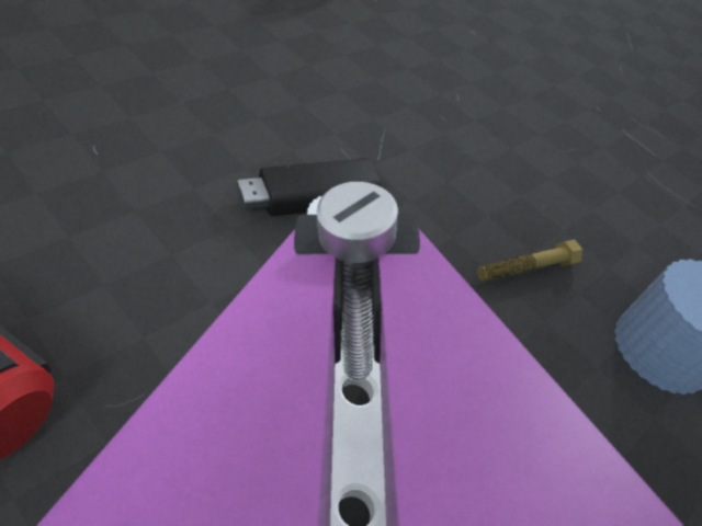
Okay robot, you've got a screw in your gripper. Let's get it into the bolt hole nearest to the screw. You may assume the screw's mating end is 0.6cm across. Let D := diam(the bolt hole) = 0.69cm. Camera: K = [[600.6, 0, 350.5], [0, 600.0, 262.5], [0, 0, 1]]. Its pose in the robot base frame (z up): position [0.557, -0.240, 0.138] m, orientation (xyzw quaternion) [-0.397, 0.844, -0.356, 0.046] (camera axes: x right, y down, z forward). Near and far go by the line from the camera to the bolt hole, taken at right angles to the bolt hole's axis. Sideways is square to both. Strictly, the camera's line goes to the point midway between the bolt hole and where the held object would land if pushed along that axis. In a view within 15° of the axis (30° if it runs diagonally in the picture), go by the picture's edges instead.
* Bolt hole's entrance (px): [358, 388]
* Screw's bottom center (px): [357, 368]
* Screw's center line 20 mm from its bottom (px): [357, 310]
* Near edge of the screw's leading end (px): [352, 380]
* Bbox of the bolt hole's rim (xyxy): [342, 374, 374, 403]
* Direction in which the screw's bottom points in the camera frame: [0.01, 0.64, 0.77]
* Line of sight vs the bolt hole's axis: 31.3°
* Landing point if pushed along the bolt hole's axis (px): [348, 390]
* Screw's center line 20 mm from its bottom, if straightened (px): [382, 309]

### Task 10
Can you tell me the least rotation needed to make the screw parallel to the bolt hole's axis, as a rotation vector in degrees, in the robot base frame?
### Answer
[10, -8, 0]

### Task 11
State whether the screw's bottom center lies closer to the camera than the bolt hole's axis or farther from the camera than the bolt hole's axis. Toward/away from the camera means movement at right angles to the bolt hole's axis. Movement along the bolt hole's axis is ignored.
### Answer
Closer

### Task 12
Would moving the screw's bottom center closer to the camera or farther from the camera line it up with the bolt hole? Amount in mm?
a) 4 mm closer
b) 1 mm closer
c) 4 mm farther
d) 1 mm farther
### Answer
d

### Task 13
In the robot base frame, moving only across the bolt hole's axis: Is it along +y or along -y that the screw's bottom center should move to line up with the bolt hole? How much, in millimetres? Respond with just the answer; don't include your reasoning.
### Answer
2 mm -y

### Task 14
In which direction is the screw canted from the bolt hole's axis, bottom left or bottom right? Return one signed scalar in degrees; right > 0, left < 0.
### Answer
11.3

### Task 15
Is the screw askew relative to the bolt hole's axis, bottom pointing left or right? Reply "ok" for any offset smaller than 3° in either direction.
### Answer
Right

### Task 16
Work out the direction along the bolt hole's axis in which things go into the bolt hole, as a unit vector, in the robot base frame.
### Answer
[0.00, 0.00, -1.00]

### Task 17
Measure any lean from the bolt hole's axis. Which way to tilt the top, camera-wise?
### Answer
Away from the camera.

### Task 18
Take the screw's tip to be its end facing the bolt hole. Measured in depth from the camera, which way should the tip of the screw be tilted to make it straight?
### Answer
Toward the camera

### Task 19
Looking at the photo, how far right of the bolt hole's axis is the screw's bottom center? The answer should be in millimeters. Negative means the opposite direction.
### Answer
-2

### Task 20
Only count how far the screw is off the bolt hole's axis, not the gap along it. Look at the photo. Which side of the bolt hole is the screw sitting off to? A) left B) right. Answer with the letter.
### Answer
A
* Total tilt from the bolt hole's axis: 12.5°
